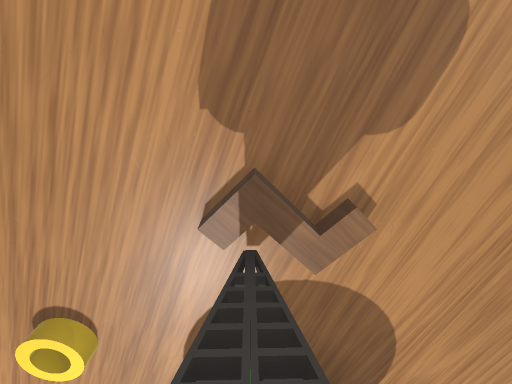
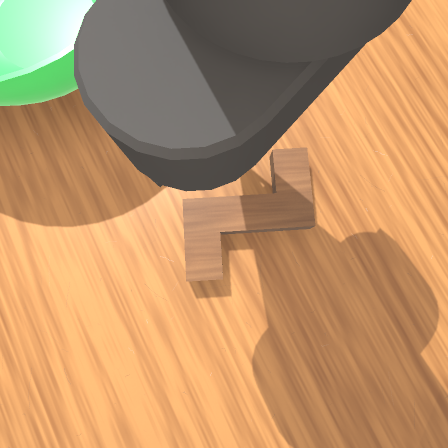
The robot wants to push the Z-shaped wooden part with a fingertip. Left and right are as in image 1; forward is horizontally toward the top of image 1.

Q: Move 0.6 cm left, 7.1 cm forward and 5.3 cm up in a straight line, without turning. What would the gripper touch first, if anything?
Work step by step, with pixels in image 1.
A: Path of the gripper's tip: [250, 255] to [234, 192]
Height above the table: 0.8 cm to 6.1 cm
Nothing is in the way.
Answer: Nothing
